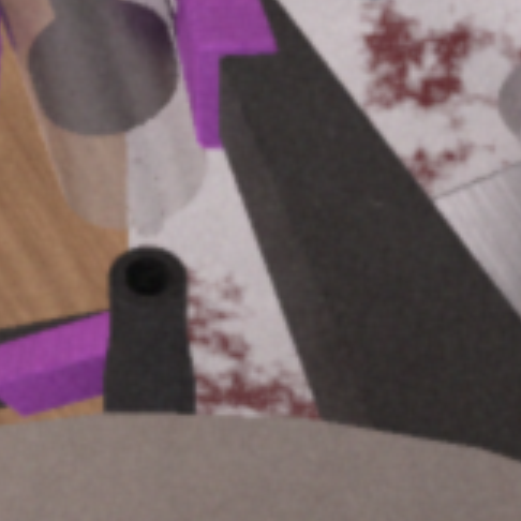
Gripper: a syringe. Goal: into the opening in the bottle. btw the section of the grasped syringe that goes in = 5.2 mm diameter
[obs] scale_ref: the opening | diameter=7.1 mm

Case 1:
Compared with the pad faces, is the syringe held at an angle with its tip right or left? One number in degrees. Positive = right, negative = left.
+10

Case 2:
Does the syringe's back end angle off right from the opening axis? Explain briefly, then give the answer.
Tip at (149, 225)
30 mm back along its center line: (108, 84)
If it were straight, that would be at (148, 80)
The difference has a component of 39.9 px left
At about 7.67 px/mm, that's 39.9 / 7.67 = 5.2 mm
Its back end leans asin(5.2 / 30) = 10° that way, so its tip points right
Answer: no

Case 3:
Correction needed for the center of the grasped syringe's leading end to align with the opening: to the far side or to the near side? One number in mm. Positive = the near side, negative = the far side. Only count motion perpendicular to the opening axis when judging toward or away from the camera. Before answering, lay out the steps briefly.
Tip at (149, 225), opening at (147, 276)
Gap along the axis ≈ 9.6 mm
Pushed straight in, it lands at (150, 266)
Its miss has a component of 10.3 px to the far side
Scale that way ≈ 5.48 px/mm
Offset = 10.3 / 5.48 = 1.9 mm
Answer: +1.9
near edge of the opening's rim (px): (148, 296)
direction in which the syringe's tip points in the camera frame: [0.22, 0.72, 0.66]
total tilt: 10 degrees
